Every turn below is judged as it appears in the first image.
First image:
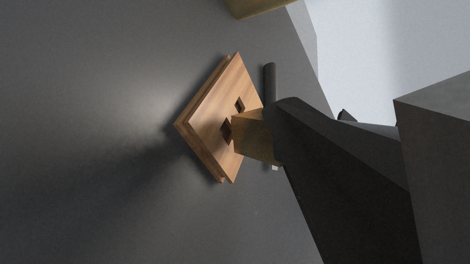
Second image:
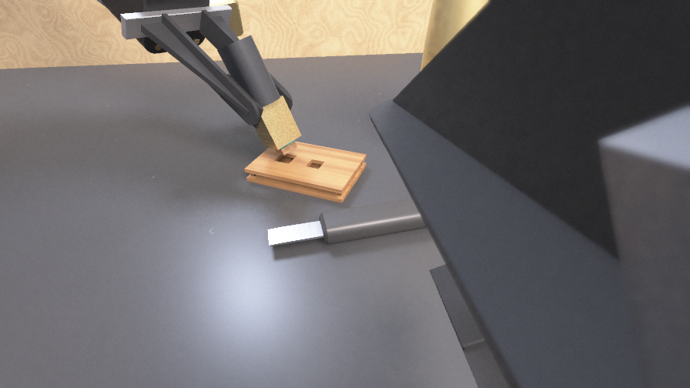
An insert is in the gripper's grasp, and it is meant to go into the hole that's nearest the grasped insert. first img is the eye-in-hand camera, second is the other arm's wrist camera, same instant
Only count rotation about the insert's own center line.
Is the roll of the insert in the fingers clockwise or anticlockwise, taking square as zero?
Clockwise
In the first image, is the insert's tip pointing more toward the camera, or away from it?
Away
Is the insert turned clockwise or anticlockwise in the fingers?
Clockwise
